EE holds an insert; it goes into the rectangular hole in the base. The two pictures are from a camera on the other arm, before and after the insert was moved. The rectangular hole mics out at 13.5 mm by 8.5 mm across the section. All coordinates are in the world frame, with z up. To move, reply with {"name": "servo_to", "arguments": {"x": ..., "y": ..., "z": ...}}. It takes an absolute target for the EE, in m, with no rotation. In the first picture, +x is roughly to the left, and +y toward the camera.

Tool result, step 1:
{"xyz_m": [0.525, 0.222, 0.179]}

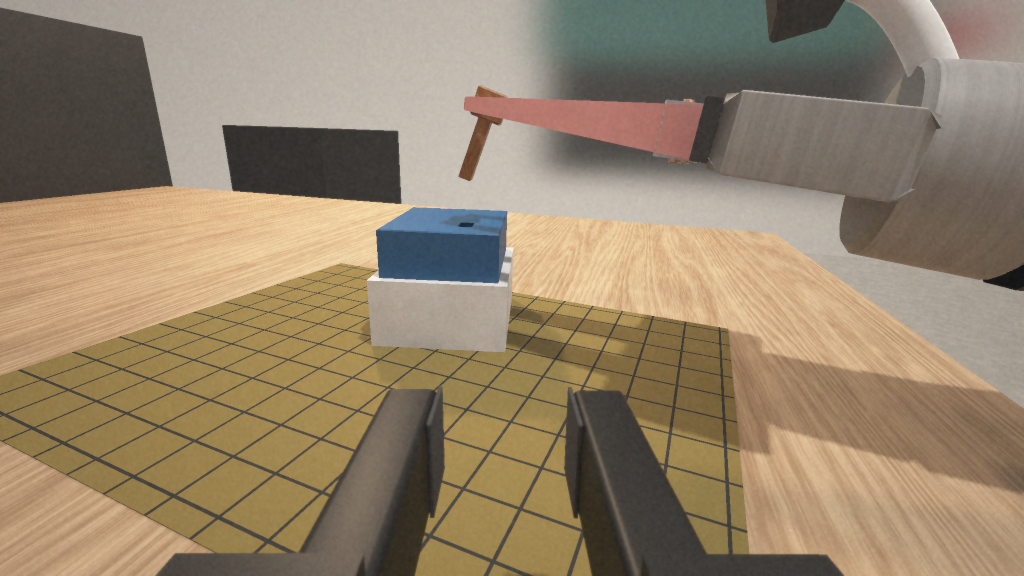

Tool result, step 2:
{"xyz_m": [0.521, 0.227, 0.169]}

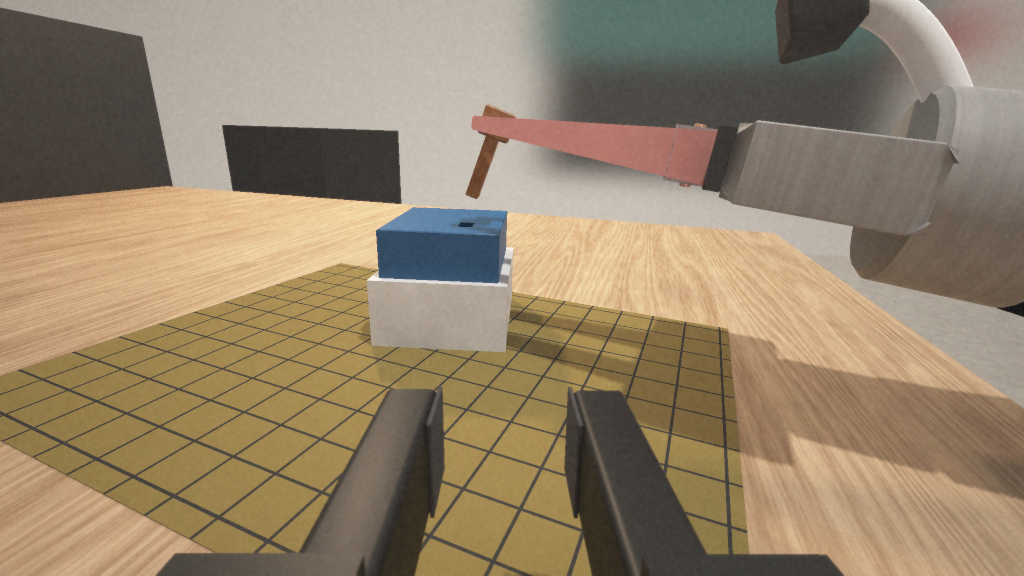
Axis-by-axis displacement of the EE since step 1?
[-0.004, 0.005, -0.010]
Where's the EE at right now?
[0.521, 0.227, 0.169]
